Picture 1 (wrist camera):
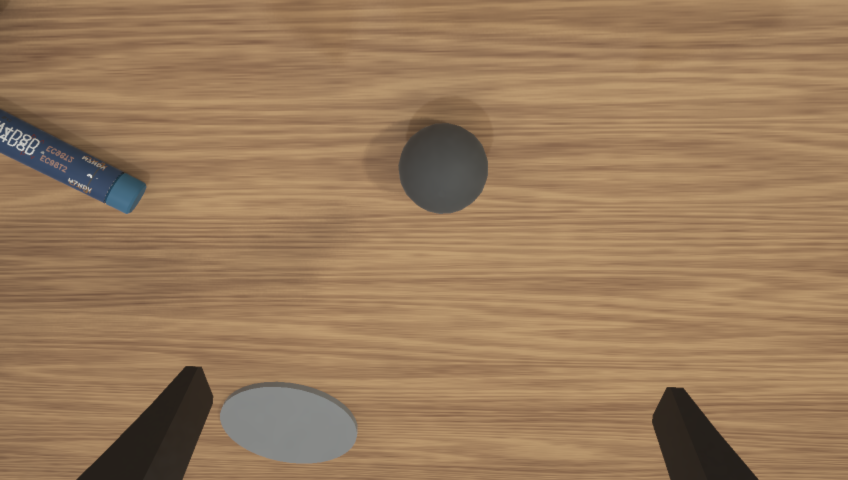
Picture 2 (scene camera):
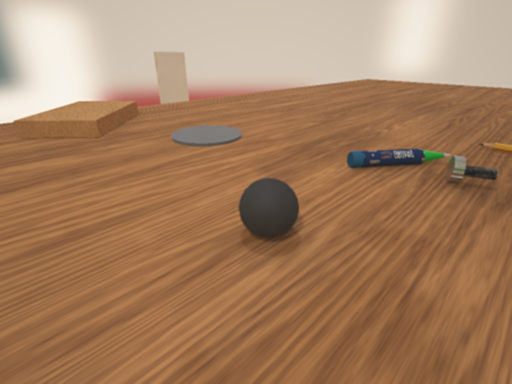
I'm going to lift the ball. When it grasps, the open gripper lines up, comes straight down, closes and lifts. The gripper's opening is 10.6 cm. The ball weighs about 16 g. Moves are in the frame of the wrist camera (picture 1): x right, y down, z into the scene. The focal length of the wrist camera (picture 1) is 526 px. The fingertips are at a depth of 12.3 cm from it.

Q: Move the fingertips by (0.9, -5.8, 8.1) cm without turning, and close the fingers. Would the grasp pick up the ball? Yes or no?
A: No

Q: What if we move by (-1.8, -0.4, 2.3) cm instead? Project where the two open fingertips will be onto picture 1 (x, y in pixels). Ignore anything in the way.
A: (177, 344) and (557, 361)

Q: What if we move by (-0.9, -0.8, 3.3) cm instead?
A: (222, 325) and (578, 340)

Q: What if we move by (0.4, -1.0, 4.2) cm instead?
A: (275, 313) and (613, 327)

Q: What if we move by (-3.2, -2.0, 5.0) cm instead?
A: (173, 280) and (492, 293)

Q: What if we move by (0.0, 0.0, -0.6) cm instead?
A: (197, 387) and (673, 408)
